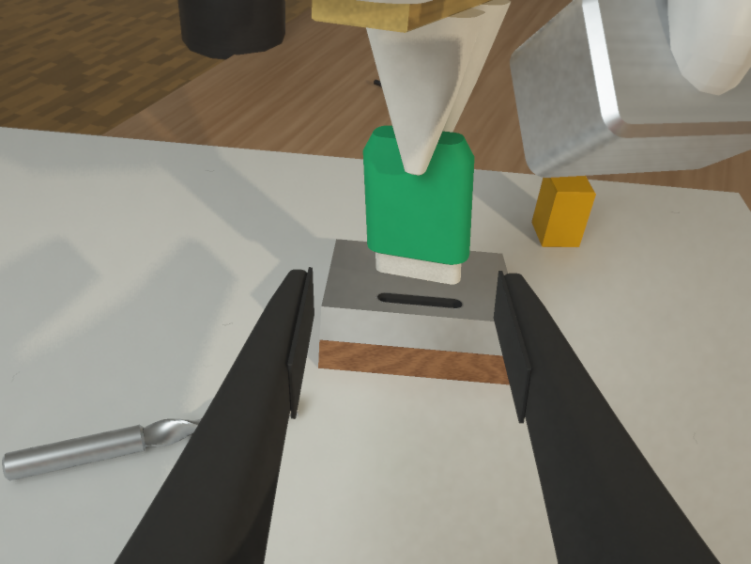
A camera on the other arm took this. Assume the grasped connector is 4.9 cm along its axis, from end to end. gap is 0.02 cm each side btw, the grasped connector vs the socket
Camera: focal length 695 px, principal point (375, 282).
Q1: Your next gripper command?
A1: Swing the grasped connector's tail end 6 deg right and 8 deg to the far side, pivoting on its tip. Turn it 18 deg counterclockwise, as seen from its tail end. Move the grasped connector 1.8 mm right and 3.5 mm to the far side. Then slide it straight in.

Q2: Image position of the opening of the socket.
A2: (419, 300)

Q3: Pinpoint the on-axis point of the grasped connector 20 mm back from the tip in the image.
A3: (417, 221)

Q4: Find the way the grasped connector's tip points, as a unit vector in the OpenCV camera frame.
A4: [0.03, 0.82, 0.57]

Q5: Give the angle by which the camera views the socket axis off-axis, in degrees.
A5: 61

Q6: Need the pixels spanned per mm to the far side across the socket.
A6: 1.4

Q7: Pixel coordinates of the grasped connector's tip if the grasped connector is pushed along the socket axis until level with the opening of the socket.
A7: (414, 304)

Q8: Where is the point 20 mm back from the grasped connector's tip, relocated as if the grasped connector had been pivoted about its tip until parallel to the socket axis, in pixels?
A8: (424, 218)
